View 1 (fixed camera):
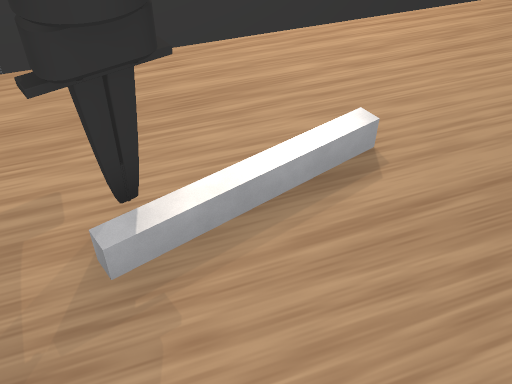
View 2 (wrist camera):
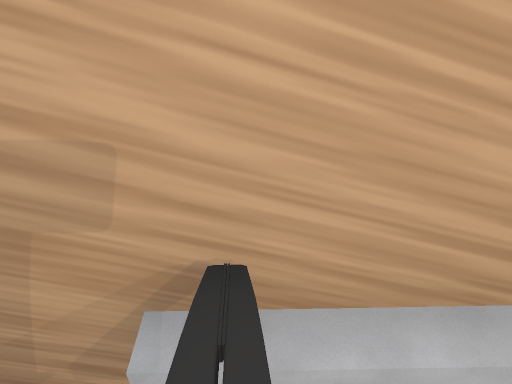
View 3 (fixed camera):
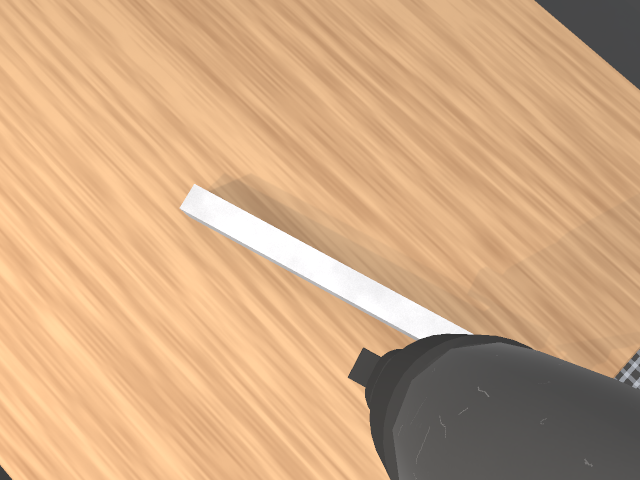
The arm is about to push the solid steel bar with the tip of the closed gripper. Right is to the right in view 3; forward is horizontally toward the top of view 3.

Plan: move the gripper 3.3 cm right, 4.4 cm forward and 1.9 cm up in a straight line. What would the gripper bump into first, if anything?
The solid steel bar
